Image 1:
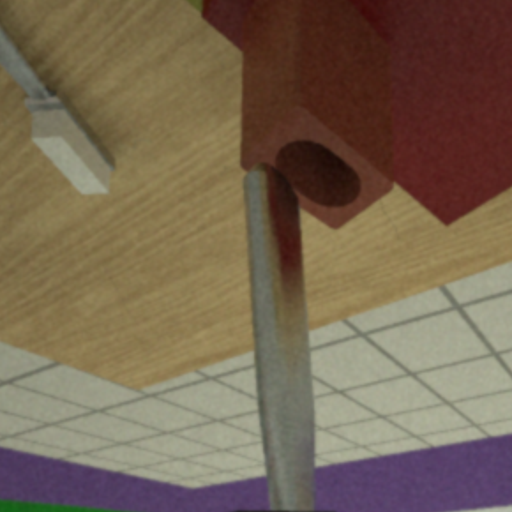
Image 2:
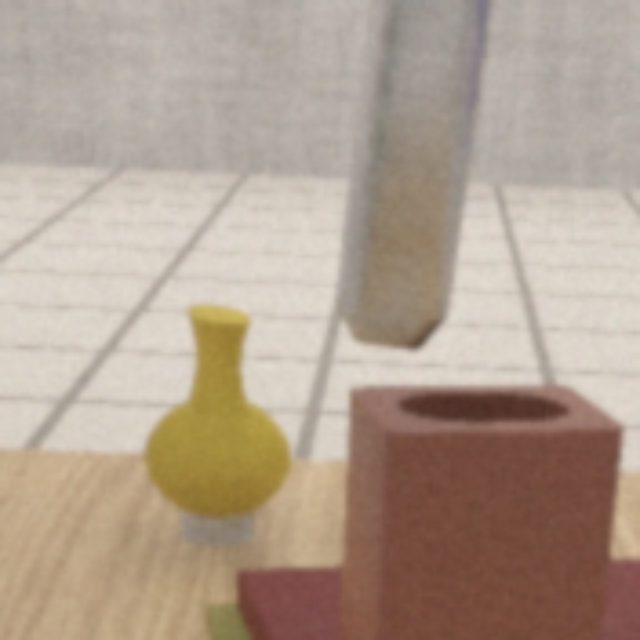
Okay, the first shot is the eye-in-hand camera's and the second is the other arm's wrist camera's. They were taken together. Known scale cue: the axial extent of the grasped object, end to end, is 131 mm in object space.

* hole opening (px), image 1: (319, 176)
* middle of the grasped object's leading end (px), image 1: (270, 175)
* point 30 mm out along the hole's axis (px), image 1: (319, 292)
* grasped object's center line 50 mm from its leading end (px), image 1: (286, 397)
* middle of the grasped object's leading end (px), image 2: (387, 344)
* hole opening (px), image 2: (483, 407)
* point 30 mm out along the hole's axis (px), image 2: (503, 141)
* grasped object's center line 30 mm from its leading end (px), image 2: (423, 66)
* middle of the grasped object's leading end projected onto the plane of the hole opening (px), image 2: (384, 410)
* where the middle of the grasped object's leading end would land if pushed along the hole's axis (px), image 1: (271, 144)

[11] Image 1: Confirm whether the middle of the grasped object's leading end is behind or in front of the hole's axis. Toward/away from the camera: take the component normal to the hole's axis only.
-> in front

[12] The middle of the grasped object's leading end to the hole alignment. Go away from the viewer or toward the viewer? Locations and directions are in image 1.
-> away

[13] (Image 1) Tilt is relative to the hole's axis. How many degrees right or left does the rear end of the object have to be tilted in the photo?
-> 4° left.

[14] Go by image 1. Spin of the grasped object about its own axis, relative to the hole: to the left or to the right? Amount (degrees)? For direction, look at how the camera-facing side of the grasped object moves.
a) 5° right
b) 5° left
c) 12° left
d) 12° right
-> d

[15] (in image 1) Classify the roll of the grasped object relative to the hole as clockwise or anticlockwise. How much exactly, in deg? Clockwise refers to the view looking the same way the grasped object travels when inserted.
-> clockwise, 12°

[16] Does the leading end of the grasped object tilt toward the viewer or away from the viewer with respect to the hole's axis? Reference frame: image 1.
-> toward

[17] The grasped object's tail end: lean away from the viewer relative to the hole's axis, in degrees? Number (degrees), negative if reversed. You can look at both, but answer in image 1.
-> 3
